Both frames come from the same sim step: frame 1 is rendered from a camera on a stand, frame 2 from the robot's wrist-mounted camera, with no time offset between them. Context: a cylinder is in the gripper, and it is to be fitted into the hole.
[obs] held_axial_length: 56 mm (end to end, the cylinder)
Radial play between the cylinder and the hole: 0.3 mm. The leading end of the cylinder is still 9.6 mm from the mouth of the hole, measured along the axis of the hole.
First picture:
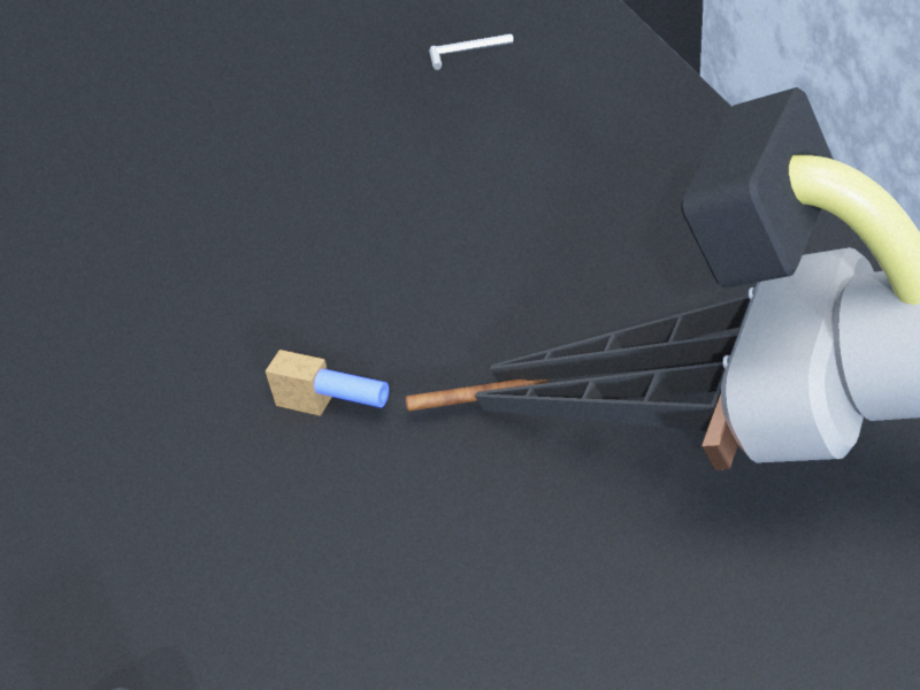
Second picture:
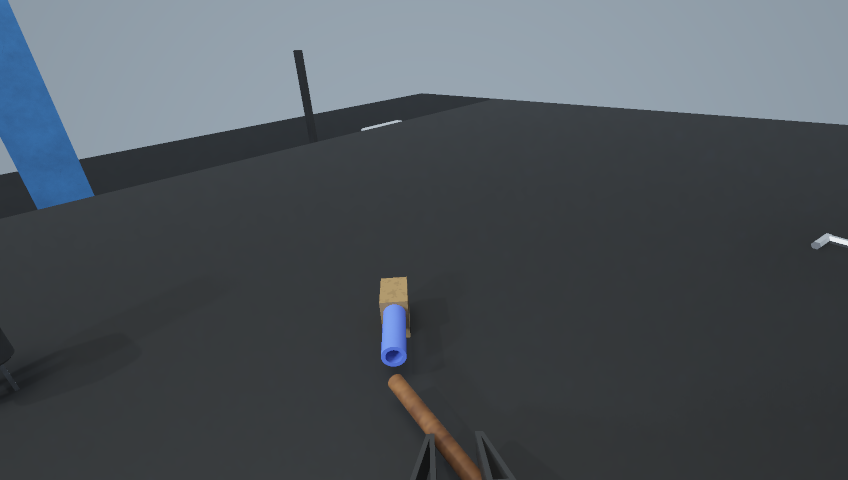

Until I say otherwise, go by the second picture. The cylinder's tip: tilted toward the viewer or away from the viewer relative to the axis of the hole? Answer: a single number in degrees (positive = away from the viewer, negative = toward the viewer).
-2
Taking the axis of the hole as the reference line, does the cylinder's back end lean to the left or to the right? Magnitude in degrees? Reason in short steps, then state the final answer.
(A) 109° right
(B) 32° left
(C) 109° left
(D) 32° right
Tip at (394,379)
30 mm back along its center line: (443,440)
If it were straight, that would be at (393,453)
The difference has a component of 50.8 px to the right
At about 3.2 px/mm, that's 50.8 / 3.2 = 15.9 mm
Its back end leans asin(15.9 / 30) = 32° that way, so its tip points to the left
Answer: D
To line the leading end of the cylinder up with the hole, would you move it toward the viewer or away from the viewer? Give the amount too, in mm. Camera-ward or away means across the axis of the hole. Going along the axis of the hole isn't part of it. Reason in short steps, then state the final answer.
The second picture: tip at (394,379), hole at (393,356)
The first picture: tip at (406,403), hole at (383,394)
Let g be the gap along the axis, d the offset away from the second picture's camera, and s the offset to the right in the second picture
s ≈ 0.2 mm
In the second picture it looks 8.1 mm out along the axis: 0.67 g + 0.74 d = 8.1
In the first picture it looks 9.6 mm out along the axis: 0.93 g + 0.27 d + 0.27 s = 9.6
Solving: g = 9.6 mm, d = 2.2 mm
Answer: Toward, 2.2 mm
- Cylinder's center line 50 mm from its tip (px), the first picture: (531,385)
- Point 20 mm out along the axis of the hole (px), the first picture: (429,405)
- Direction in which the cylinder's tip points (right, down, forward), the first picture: [-0.98, 0.14, -0.11]
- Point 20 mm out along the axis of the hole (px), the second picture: (393,397)
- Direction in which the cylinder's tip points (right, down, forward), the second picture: [-0.57, -0.41, 0.71]
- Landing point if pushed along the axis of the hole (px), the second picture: (394,361)
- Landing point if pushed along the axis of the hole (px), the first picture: (384,398)
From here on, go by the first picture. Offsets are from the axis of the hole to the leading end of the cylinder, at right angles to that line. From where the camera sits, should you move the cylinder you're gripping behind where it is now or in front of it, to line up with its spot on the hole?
In front
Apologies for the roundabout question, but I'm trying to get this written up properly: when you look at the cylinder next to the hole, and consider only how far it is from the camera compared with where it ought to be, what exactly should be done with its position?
Move it closer to the camera
